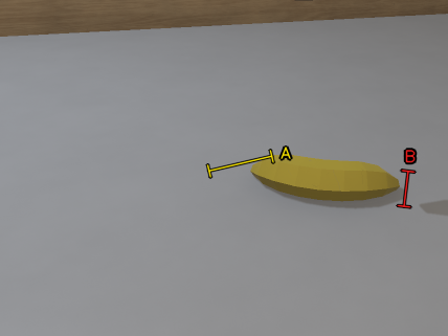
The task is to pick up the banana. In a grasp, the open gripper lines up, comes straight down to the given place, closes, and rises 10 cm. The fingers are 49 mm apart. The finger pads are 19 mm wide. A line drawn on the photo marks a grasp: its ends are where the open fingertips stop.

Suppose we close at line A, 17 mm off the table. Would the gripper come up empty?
Yes
